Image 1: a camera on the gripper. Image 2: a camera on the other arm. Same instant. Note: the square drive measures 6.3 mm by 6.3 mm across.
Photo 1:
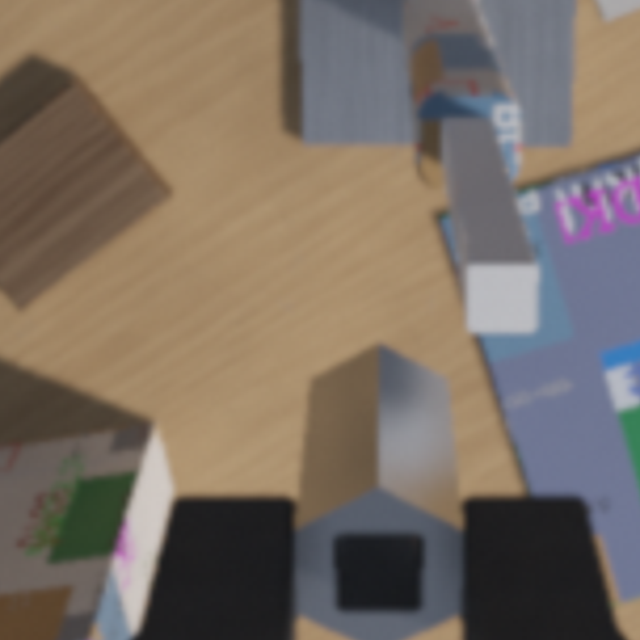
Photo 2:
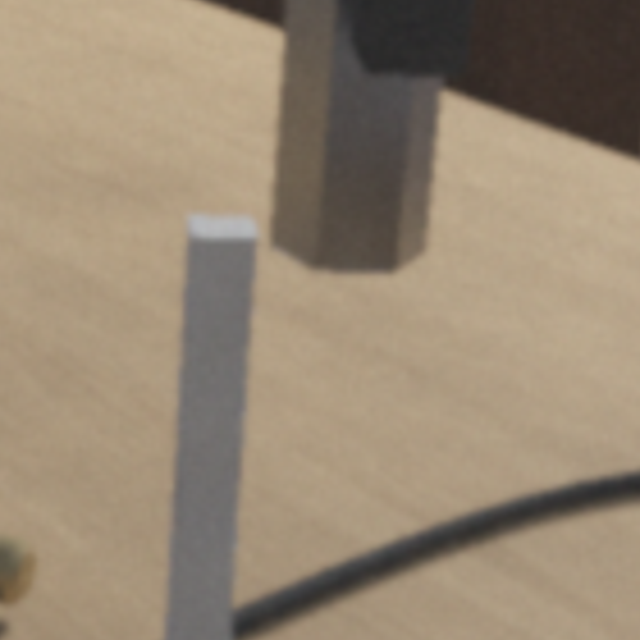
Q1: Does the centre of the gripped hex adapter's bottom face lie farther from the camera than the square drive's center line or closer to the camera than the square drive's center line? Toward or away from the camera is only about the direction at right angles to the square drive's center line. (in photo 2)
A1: Closer
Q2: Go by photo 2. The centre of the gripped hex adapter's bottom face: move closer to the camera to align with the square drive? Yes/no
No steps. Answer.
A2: No
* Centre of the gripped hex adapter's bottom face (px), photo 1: (378, 414)
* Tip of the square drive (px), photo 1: (502, 298)
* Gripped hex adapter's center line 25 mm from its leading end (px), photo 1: (378, 544)
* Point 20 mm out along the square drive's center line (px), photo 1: (520, 384)
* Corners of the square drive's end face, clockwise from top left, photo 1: (467, 265), (538, 265), (535, 331), (466, 331)
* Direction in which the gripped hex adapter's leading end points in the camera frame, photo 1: [0.00, -0.41, 0.91]
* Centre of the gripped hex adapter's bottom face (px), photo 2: (347, 252)
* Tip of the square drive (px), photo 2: (222, 226)
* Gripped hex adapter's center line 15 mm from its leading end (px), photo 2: (361, 90)
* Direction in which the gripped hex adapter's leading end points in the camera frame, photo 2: [-0.07, 0.91, 0.40]
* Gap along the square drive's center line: 1.7 mm
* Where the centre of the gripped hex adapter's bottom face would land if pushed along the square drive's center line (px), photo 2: (345, 269)
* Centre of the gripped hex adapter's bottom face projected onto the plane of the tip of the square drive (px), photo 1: (378, 406)
